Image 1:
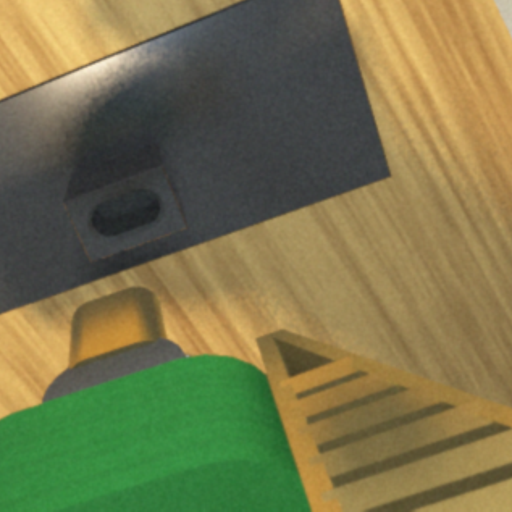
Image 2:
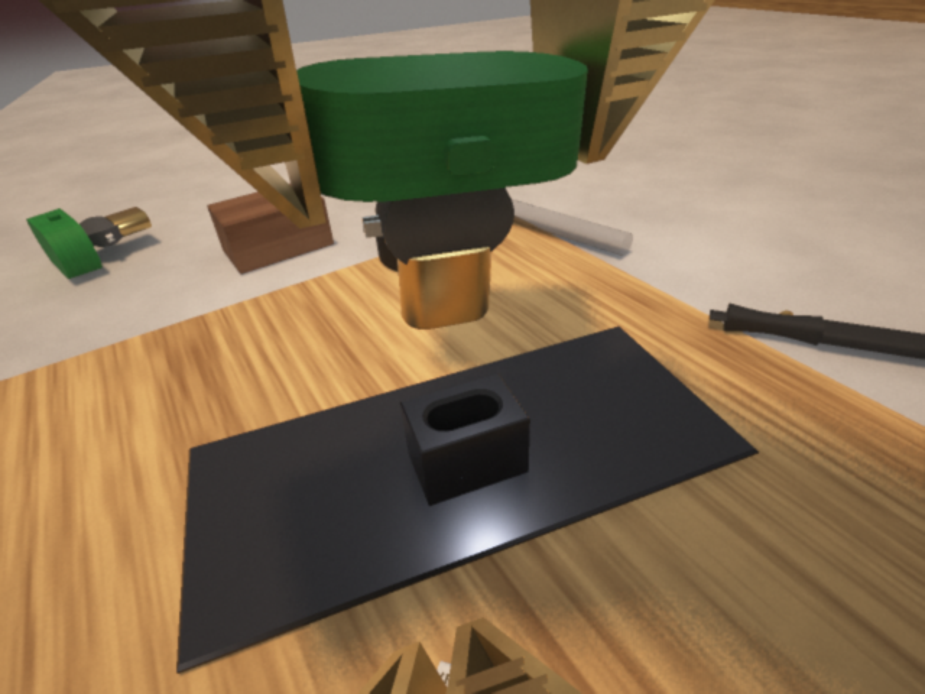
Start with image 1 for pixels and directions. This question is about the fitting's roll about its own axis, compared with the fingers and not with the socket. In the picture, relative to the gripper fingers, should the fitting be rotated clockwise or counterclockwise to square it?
It should be rotated counterclockwise.
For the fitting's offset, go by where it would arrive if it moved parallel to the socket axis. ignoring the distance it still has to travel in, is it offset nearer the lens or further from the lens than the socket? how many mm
further from the lens, 5 mm
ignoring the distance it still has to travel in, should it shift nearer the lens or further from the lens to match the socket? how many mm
nearer the lens, 5 mm
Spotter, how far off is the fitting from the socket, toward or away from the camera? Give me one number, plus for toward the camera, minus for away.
-5 mm
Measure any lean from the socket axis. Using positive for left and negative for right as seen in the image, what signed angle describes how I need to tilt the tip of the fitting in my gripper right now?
-4°
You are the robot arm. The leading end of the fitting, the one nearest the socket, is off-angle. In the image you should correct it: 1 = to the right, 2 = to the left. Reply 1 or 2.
1
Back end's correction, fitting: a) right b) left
b
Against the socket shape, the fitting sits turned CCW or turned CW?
CW
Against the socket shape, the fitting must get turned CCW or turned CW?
CCW
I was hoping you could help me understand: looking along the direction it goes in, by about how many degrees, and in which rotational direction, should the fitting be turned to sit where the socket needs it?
3° counterclockwise
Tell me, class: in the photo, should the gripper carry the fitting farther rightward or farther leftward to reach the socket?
It should carry it farther rightward.
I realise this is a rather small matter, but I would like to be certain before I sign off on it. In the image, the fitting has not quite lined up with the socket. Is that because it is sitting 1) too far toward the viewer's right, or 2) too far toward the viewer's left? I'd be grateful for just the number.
2
